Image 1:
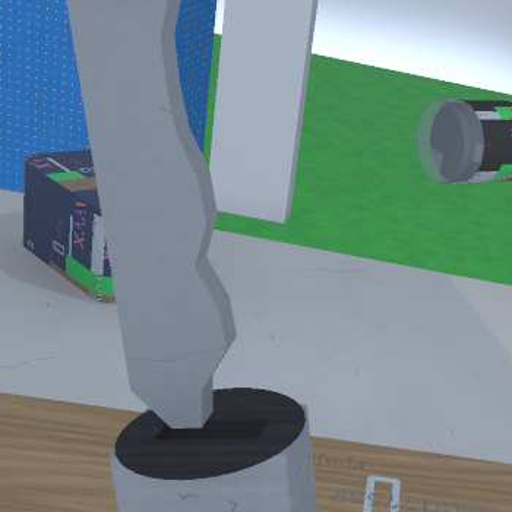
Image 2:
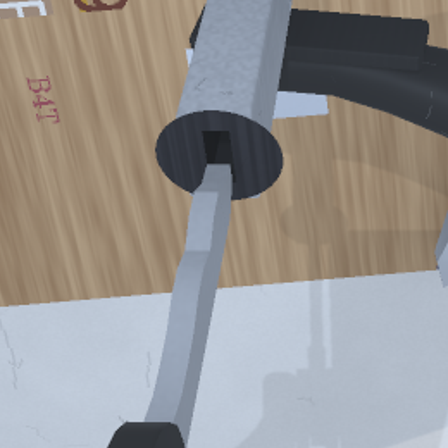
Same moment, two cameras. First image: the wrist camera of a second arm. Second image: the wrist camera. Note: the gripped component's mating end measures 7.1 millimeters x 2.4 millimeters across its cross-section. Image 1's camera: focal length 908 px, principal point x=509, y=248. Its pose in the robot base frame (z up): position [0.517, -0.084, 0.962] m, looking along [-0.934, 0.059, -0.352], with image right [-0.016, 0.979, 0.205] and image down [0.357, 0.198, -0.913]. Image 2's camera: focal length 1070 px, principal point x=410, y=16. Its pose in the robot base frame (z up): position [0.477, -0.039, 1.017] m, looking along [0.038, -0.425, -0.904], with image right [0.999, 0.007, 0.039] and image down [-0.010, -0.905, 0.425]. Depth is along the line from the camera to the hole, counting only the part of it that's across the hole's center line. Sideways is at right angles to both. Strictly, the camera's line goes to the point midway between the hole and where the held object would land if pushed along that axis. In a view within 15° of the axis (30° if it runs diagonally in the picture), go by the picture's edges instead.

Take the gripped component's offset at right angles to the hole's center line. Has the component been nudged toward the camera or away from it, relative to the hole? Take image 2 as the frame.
Away from it
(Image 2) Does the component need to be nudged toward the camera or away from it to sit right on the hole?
Toward it
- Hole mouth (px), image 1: x=212, y=429
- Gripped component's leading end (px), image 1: x=192, y=420
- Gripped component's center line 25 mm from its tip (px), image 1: x=142, y=66
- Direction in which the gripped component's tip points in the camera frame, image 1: [0.02, 0.95, 0.31]
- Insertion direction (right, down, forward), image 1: [0.02, 0.95, 0.31]
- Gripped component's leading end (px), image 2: x=219, y=172
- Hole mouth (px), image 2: x=219, y=156
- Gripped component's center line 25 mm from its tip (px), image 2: x=174, y=388
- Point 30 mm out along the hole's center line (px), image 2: x=162, y=425
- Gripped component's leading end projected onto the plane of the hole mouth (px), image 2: x=220, y=166
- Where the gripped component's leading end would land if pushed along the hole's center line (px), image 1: x=193, y=430
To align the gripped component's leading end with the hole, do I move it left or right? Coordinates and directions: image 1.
Right
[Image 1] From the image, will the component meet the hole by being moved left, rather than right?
No
